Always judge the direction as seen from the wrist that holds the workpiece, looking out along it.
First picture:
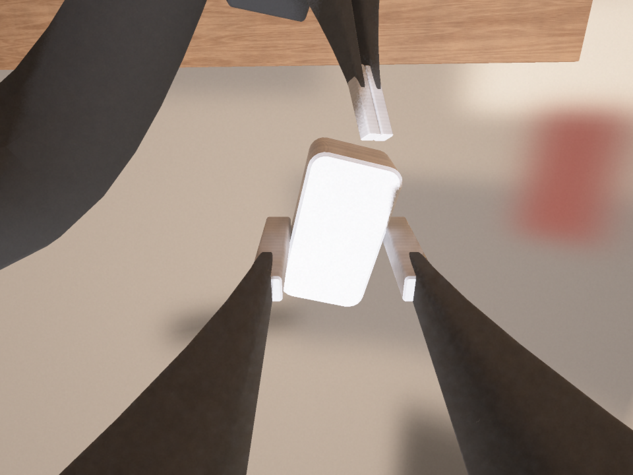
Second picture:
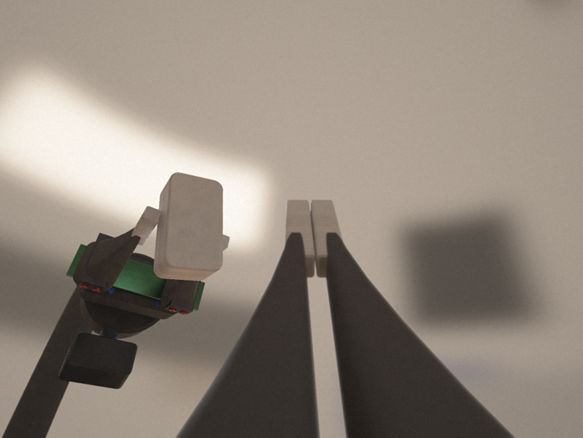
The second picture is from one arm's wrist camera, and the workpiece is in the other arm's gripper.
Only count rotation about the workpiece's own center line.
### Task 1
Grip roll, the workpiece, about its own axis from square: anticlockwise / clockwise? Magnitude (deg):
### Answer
13.5° clockwise
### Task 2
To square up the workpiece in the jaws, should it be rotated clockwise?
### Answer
no
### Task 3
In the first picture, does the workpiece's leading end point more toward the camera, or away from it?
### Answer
away
